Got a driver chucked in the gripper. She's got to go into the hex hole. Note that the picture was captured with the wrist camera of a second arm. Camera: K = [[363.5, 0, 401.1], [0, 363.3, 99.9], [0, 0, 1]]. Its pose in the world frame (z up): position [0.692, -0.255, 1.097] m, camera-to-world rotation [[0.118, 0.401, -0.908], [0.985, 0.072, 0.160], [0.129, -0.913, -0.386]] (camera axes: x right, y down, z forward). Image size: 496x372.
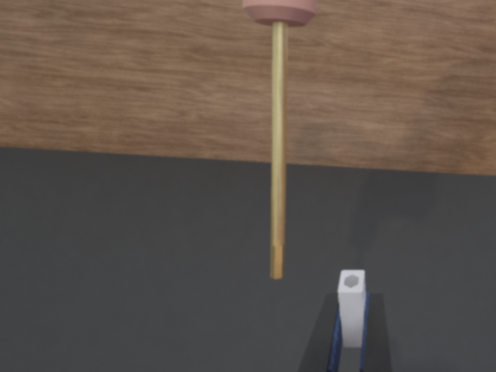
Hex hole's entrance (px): [351, 281]
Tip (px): [277, 276]
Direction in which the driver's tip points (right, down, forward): [-0.02, 1.00, 0.03]
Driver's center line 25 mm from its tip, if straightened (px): [265, 208]
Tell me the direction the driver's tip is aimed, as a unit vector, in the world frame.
[0.37, 0.06, -0.93]
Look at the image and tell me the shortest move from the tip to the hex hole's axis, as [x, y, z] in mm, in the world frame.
[3.5, 21.6, 2.9]
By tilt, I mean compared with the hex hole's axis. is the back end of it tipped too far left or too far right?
right
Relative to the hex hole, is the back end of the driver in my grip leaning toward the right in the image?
Yes
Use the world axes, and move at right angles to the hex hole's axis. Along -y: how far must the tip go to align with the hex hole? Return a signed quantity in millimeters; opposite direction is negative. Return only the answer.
-21.6
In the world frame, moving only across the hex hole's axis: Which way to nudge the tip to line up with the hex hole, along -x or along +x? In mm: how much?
3.5 mm +x
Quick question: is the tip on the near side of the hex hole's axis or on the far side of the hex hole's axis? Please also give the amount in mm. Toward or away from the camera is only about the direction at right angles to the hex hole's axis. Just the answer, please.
7.8 mm to the far side
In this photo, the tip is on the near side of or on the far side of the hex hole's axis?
Far side
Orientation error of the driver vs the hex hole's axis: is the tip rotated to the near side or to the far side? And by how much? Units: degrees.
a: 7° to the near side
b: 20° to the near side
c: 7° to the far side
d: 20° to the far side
b
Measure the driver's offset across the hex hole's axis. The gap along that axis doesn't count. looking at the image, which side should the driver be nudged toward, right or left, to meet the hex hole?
right
